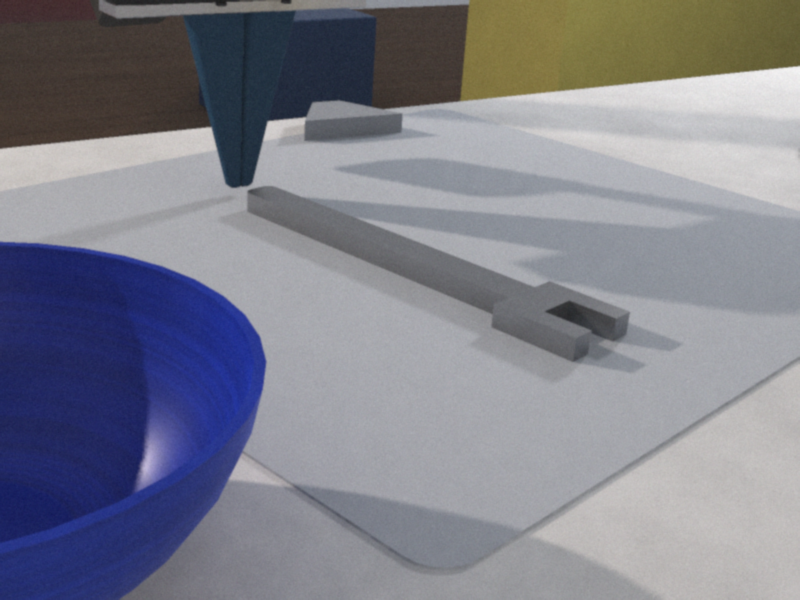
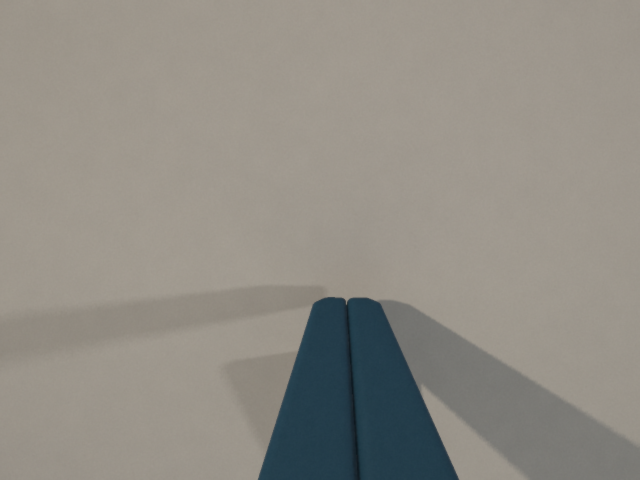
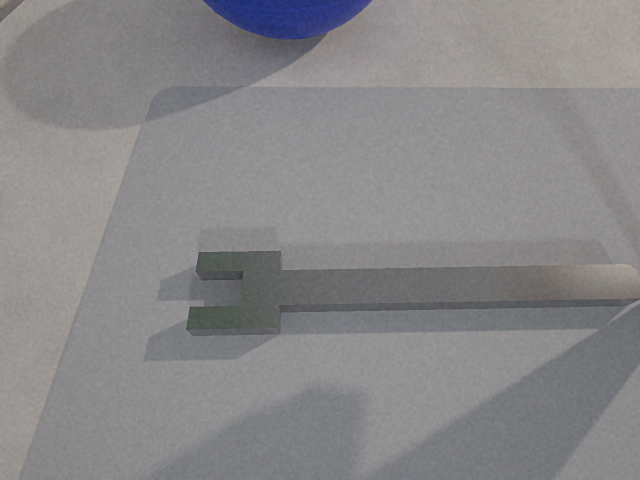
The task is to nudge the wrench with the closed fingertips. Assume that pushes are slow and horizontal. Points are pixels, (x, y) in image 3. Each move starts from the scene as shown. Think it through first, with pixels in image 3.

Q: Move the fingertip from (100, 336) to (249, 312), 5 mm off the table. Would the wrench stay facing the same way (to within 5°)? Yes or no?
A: Center of mass: (395, 289)
The line of the push goes through the center of mass.
That leaves almost no lever to turn it.
Answer: Yes

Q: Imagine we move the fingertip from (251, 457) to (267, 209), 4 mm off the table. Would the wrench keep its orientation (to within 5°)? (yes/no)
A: Center of mass: (395, 289)
Looking along the push, its line passes 62 mm left of the center of mass.
Pushing on the left turns it clockwise.
Answer: no
